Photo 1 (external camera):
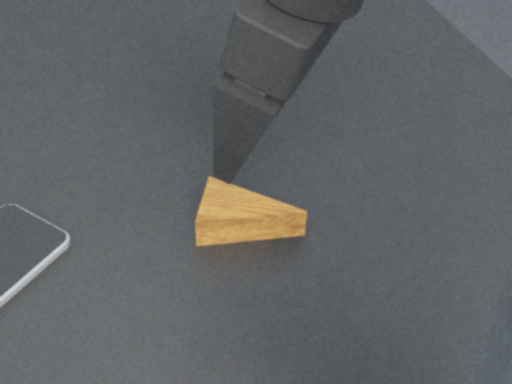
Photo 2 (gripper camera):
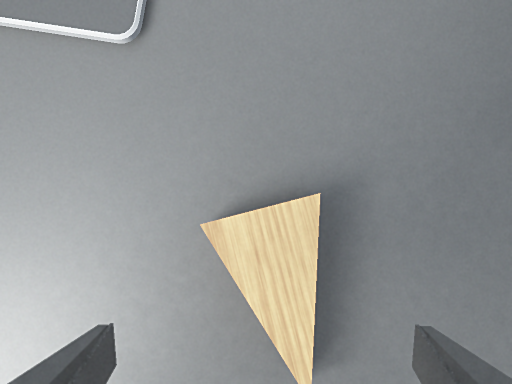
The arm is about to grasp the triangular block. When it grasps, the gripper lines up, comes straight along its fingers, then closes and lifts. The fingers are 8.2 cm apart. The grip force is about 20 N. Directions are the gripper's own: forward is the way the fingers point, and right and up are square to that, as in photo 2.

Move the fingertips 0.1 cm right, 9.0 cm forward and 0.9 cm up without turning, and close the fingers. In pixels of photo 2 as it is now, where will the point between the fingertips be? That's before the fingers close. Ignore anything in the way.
[264, 223]

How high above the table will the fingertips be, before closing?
1.4 cm

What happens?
It's held firmly, and lifts cleanly.

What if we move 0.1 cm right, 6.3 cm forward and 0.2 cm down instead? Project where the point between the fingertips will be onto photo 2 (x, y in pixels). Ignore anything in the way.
[265, 266]

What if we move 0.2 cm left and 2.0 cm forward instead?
[258, 310]

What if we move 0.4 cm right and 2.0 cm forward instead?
[276, 309]

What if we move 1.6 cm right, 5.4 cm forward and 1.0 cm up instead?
[302, 246]
